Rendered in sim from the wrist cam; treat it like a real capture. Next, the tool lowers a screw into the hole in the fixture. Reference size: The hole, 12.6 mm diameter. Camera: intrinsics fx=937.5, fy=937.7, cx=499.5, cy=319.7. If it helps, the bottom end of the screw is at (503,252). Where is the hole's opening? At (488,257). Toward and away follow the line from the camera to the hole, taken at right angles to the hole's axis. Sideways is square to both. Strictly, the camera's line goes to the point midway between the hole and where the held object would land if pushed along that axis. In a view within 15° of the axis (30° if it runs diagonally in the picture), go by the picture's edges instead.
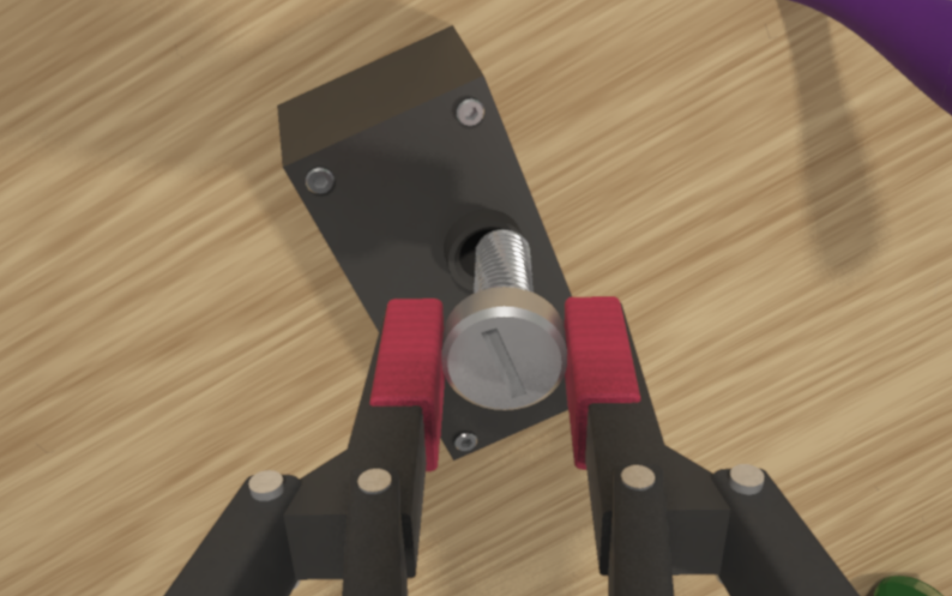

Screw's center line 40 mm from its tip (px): (504,361)
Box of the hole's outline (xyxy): [460, 232, 516, 282]
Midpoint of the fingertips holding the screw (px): (504,332)
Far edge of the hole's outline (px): (498,279)
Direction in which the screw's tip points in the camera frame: [0.00, -0.55, 0.84]
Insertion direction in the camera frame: [-0.22, -0.55, 0.80]
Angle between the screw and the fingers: 0°
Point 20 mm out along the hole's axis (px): (509,306)
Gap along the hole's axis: 3 mm
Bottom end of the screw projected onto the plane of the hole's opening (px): (499,245)
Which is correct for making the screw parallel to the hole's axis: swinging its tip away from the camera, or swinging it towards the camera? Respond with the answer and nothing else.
Towards
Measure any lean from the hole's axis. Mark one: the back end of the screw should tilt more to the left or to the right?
right
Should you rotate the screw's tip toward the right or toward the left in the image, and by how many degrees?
Toward the left, 11°
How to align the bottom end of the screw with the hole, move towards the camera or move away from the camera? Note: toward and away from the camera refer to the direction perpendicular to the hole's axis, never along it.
Away
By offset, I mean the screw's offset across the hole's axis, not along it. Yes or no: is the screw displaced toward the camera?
Yes
